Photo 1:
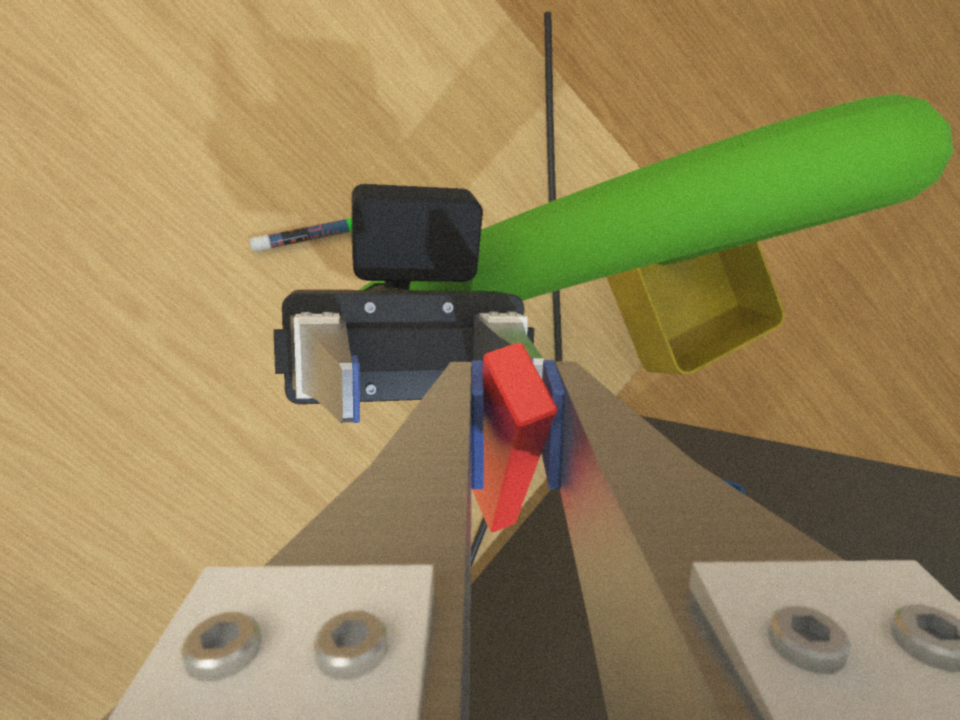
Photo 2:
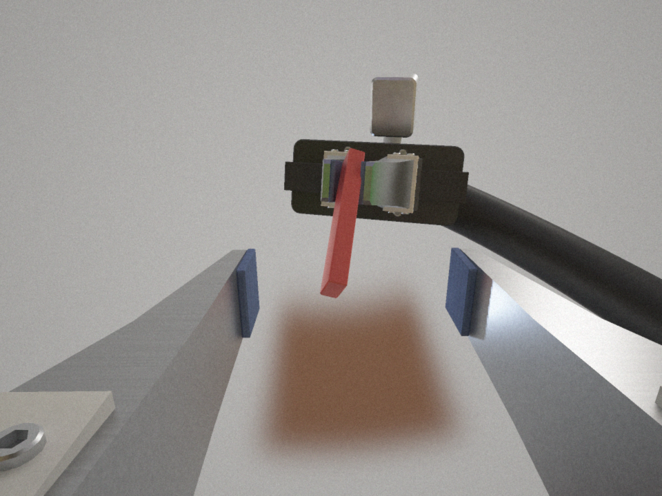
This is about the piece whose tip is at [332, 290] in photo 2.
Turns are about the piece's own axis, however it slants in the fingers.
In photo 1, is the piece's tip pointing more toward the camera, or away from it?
Away
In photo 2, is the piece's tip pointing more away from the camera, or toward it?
Toward
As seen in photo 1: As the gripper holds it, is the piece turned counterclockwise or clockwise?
Counterclockwise
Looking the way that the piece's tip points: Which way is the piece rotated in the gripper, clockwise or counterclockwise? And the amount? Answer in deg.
Counterclockwise, 22.9°
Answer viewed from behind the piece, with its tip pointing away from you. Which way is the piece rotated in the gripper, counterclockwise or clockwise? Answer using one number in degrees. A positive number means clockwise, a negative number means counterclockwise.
-22.9
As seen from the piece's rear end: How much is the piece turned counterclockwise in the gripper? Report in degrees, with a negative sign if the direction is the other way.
22.9
